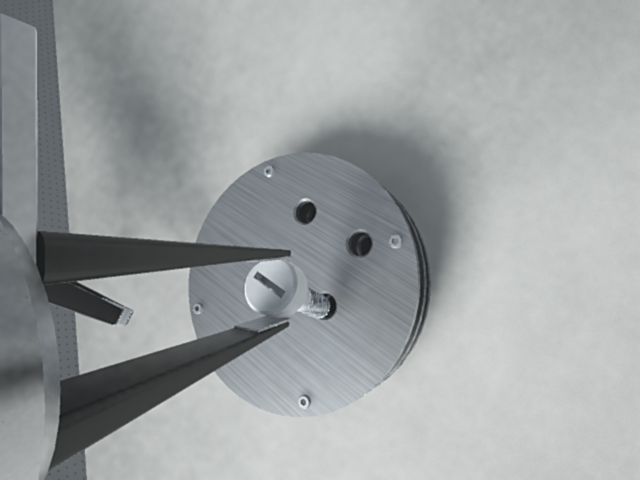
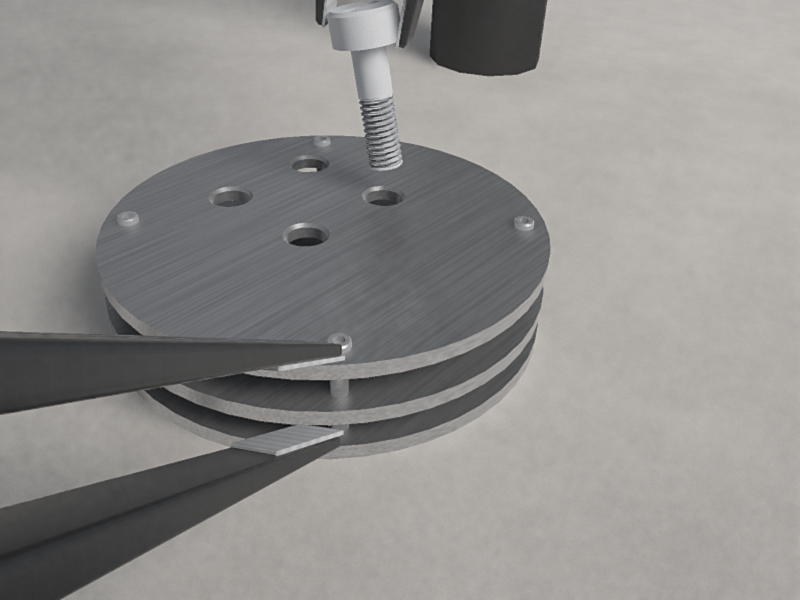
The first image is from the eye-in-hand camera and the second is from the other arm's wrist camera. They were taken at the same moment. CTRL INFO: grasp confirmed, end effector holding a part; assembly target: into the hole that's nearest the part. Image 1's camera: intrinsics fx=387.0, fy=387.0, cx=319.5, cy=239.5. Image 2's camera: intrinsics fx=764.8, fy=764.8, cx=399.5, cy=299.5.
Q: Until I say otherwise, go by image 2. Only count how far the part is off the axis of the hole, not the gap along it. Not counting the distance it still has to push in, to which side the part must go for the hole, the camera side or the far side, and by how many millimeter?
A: To the camera side, 2.1 mm.
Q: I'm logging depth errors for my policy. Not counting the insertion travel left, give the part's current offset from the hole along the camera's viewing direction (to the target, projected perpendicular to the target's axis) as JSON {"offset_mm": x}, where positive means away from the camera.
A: {"offset_mm": 2.1}
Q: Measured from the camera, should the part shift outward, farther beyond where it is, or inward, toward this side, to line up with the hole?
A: Inward
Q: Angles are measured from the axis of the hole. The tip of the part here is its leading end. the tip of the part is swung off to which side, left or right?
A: right
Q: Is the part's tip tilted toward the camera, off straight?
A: Yes.
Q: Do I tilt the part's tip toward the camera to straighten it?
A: No.
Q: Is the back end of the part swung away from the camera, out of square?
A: Yes
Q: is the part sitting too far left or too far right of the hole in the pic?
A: too far right
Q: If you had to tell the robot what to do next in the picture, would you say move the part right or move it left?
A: I'd say move it left.
